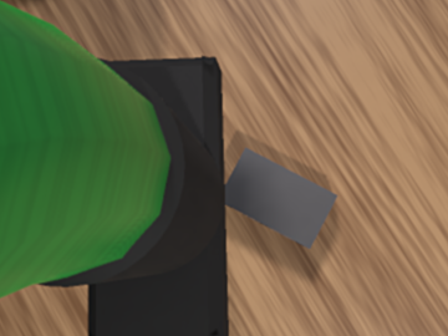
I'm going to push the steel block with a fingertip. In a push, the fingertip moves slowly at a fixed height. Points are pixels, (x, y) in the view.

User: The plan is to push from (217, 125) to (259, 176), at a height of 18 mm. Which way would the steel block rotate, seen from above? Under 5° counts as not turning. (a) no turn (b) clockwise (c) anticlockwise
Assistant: a
